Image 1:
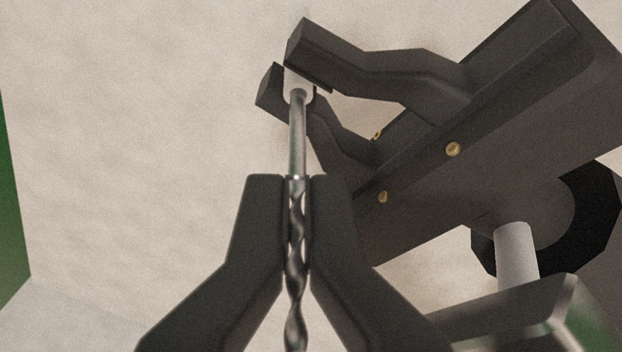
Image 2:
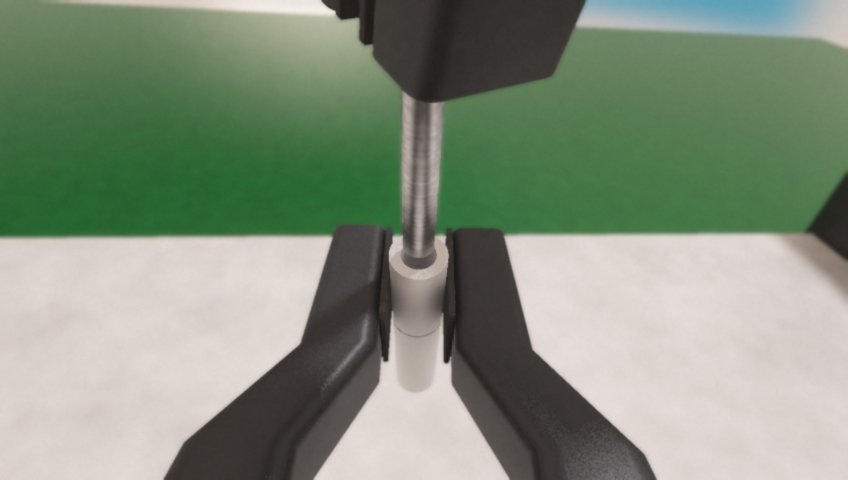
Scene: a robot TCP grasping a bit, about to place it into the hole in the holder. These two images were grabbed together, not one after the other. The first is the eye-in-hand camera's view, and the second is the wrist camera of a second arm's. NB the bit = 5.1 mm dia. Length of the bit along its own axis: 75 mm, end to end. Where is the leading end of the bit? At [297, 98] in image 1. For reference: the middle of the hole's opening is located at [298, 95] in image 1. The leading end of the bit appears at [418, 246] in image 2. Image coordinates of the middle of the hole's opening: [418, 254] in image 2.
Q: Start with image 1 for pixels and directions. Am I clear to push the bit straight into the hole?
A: Yes. It's lined up and straight, so push it straight in.
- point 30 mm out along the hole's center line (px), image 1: [297, 167]
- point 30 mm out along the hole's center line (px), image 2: [422, 98]
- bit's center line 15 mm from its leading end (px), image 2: [420, 179]
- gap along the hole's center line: 1.9 mm
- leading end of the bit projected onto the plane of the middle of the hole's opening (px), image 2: [418, 253]
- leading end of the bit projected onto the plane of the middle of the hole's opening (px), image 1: [297, 95]
